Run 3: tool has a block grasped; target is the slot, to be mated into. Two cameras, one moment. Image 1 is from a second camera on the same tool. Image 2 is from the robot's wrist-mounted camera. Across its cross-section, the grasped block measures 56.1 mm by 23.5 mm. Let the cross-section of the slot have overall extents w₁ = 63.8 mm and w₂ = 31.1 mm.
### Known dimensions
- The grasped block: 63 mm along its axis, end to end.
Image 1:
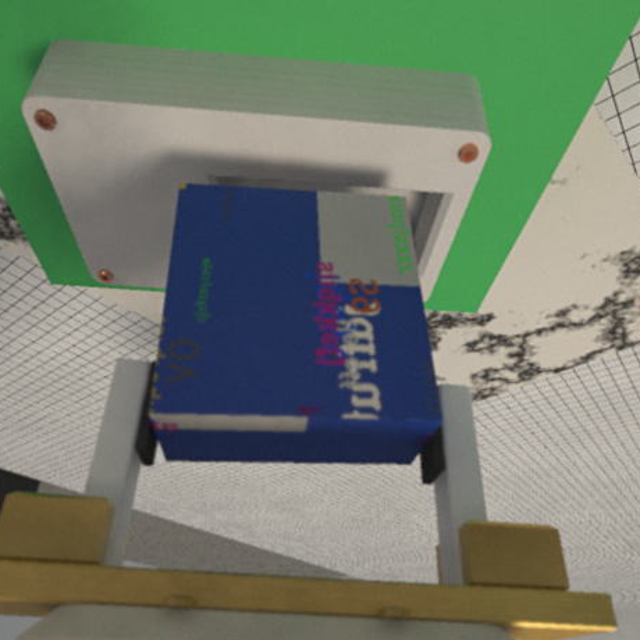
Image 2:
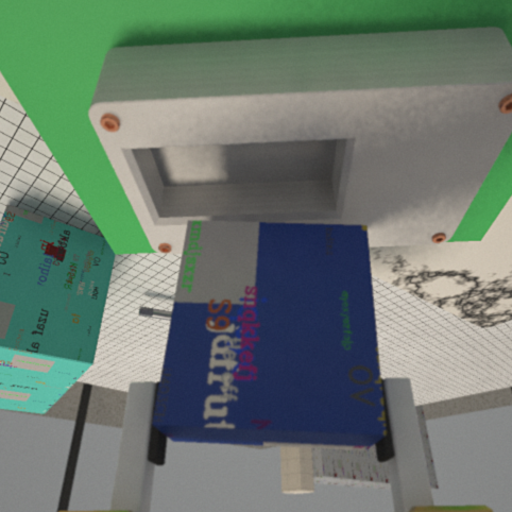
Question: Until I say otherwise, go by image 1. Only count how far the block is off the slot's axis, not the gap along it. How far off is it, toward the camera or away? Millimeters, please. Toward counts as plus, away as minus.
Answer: +14.3 mm

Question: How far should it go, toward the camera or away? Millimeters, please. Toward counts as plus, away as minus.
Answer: -14.3 mm

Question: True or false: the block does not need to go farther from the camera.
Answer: False

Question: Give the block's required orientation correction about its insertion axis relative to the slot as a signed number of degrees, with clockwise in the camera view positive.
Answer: -1.8°

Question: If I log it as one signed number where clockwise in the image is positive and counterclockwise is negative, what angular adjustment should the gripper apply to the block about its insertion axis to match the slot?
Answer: -1.8°

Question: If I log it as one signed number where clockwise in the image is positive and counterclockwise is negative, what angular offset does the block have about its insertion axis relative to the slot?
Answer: 1.8°

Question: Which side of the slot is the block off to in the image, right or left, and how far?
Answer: Left, 9.7 mm

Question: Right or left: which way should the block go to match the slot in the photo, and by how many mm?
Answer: Right, 9.7 mm

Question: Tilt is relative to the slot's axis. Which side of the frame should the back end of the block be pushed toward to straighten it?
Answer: Left

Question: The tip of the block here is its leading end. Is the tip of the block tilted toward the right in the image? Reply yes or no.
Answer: no
